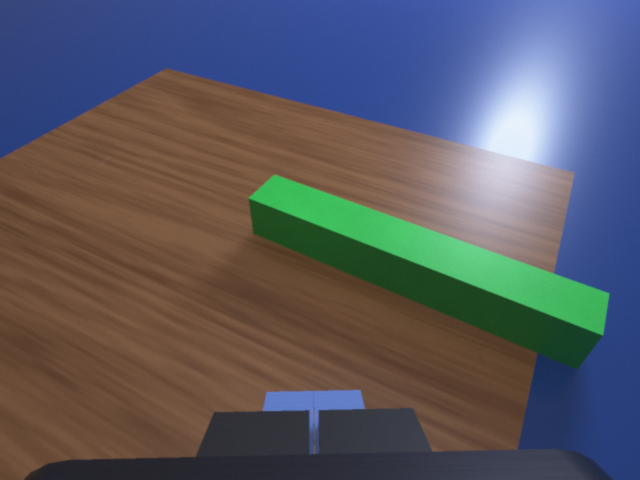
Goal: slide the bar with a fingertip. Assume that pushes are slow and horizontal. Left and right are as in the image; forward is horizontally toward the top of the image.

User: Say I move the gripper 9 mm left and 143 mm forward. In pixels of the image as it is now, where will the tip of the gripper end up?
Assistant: [299, 154]

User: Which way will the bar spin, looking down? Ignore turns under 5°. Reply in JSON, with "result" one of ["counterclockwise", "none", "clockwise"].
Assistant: {"result": "clockwise"}

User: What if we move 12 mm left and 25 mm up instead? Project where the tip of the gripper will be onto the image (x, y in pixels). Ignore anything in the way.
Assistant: [265, 380]

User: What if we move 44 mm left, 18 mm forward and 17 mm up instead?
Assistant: [165, 340]
